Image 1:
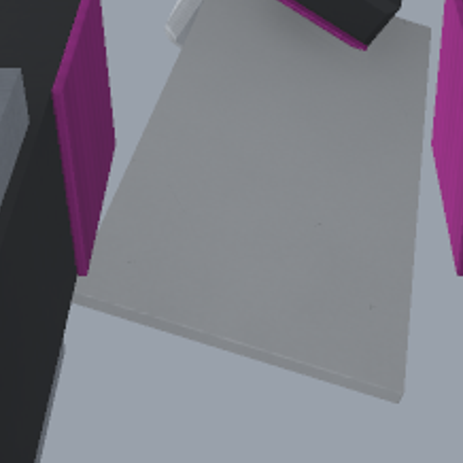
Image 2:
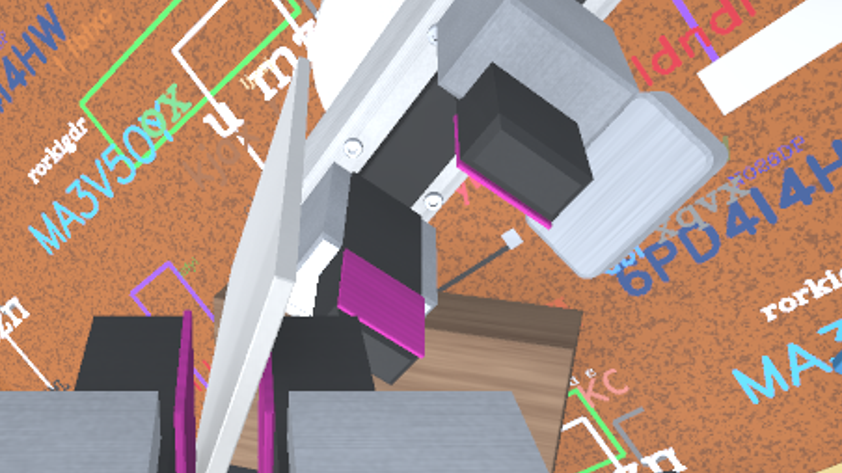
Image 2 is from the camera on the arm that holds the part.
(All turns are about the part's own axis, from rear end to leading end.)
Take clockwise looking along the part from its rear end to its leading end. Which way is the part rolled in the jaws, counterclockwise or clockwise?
clockwise
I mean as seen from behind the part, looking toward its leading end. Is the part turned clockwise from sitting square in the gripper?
yes
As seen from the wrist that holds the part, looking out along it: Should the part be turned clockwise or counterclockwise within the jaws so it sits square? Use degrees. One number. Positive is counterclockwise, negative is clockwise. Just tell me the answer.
16.4
